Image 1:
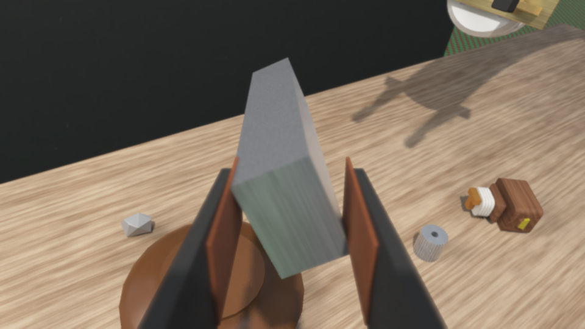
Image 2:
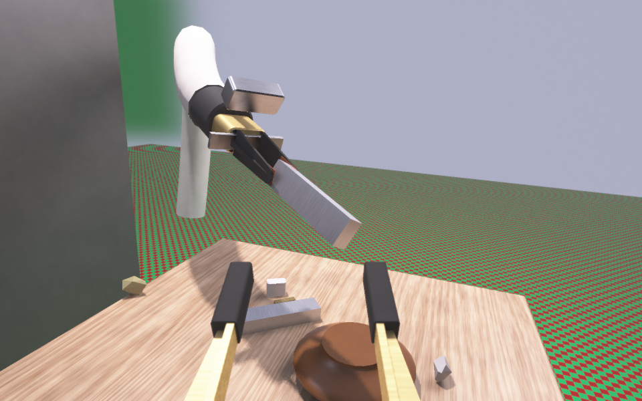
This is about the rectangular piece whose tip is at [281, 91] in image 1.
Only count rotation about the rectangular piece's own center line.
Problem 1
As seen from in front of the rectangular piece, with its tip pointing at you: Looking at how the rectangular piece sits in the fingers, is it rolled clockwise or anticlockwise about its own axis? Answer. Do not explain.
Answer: clockwise
